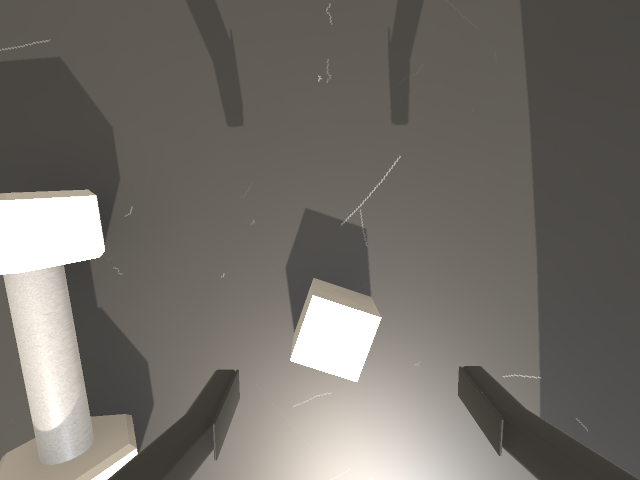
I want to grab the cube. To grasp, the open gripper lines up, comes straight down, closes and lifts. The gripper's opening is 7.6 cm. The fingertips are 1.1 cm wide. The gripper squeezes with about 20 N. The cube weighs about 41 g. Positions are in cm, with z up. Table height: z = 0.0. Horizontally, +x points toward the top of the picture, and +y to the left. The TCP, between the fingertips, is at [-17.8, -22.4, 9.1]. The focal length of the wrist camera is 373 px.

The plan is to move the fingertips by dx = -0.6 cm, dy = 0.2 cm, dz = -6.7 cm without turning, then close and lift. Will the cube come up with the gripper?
Yes.

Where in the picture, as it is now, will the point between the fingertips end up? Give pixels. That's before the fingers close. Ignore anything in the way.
[334, 327]
